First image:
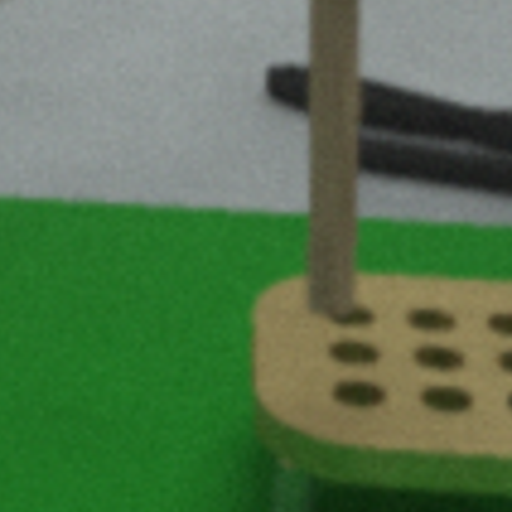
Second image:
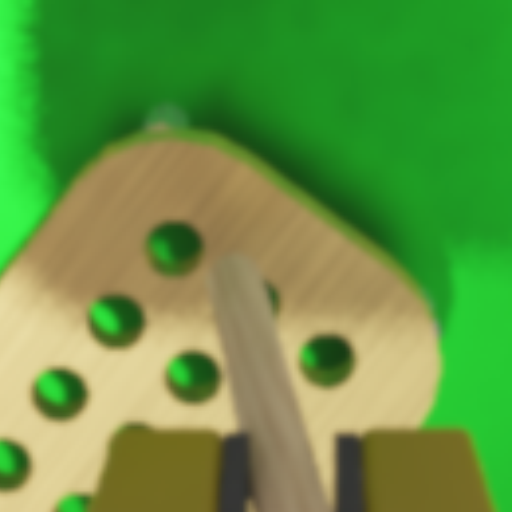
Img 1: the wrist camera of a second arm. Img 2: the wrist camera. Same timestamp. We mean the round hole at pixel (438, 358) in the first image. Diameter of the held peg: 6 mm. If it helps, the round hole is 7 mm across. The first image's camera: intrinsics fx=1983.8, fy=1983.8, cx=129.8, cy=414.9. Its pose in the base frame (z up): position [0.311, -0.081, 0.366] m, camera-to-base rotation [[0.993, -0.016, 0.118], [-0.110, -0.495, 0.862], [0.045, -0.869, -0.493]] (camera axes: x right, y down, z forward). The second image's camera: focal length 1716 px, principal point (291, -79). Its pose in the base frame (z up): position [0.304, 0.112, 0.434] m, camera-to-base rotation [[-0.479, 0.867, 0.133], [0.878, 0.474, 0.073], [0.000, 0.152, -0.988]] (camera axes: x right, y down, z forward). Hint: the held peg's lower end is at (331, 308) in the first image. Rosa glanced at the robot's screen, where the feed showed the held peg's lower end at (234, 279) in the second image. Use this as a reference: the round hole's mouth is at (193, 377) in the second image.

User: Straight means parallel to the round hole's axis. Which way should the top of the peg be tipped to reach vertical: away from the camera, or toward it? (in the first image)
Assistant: toward
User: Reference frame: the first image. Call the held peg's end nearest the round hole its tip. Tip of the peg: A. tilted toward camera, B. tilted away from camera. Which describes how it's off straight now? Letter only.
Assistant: A
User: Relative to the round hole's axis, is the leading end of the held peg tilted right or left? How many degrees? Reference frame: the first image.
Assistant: 5° right
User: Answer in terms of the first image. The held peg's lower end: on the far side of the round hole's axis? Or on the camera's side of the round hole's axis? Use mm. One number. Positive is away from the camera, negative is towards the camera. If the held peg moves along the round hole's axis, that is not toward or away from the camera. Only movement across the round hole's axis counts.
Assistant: -6.9
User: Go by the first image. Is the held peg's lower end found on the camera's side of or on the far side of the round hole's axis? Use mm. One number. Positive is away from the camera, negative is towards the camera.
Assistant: -6.9
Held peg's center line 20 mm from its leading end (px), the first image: (333, 154)
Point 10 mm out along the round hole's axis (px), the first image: (447, 288)
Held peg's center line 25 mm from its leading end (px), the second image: (257, 373)
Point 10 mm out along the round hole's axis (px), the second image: (188, 415)
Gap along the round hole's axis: 8.8 mm
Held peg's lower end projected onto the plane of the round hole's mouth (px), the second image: (236, 252)
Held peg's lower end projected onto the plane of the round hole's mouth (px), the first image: (324, 369)
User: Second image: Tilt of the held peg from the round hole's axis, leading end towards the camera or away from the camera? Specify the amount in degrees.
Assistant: 1° away
